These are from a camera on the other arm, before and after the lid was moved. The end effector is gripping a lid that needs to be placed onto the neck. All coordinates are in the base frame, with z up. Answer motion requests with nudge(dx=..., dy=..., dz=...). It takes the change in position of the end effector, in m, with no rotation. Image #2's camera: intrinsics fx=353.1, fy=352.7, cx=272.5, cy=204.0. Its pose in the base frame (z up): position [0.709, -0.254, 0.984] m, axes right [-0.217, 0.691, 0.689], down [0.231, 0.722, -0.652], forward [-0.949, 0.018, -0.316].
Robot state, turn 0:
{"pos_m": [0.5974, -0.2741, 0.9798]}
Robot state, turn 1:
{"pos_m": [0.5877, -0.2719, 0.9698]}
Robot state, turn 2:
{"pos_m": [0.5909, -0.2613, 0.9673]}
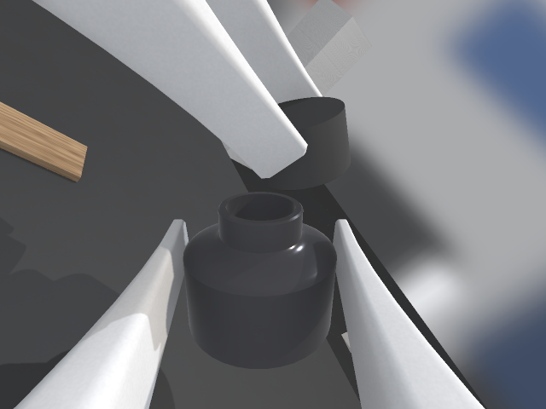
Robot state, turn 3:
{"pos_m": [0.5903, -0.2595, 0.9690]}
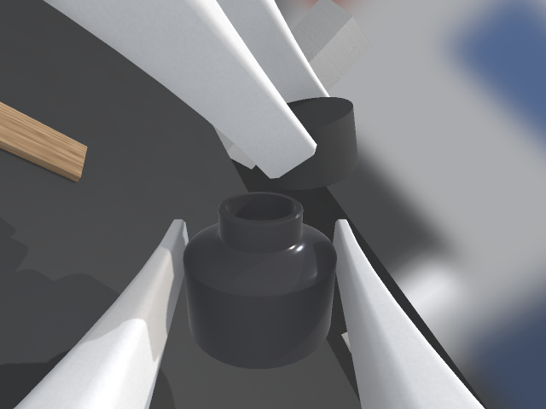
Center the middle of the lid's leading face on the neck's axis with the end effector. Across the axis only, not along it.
nudge(dx=0.0103, dy=-0.0102, dz=-0.0112)
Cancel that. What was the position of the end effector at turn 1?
[0.5877, -0.2719, 0.9698]
